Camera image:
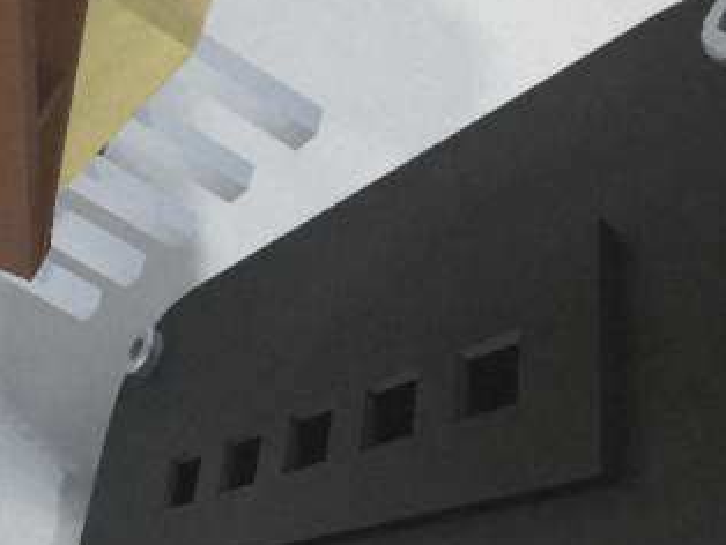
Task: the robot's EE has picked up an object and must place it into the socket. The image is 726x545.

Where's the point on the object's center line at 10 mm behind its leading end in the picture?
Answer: (79, 168)

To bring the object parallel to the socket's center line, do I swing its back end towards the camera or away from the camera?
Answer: towards

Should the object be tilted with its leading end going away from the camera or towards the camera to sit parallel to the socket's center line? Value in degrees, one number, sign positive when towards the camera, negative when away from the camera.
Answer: -5

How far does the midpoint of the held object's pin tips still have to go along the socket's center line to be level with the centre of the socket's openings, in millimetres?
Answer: 9.2 mm

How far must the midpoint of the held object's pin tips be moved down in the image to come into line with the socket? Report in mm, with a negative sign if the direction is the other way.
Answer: 9.6

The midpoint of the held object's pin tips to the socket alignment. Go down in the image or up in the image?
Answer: down

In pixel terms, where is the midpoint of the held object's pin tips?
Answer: (185, 231)

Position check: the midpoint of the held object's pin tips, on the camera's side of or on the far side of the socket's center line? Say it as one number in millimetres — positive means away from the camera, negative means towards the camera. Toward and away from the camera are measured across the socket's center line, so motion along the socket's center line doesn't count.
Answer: 14.4

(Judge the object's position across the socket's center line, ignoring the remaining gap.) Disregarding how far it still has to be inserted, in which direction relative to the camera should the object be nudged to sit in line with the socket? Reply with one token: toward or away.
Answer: toward

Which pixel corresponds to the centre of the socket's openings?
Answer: (307, 436)

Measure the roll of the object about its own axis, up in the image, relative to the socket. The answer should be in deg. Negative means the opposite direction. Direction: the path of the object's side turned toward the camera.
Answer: 3

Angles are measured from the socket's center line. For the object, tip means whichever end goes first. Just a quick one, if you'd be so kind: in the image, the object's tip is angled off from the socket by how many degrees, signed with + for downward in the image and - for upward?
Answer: +3°

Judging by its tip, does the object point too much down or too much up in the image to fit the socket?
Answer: down

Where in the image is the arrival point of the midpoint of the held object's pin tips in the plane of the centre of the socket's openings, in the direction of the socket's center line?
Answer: (278, 279)
